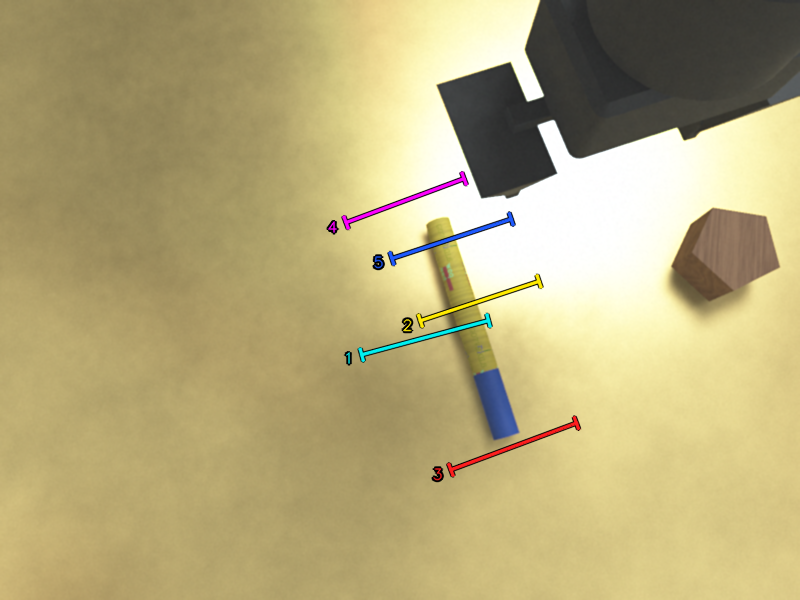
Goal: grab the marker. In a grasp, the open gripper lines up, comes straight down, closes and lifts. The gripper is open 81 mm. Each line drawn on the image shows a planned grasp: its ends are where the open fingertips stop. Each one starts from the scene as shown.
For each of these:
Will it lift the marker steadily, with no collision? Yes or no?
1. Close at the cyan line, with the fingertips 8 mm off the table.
Yes
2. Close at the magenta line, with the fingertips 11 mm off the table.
No
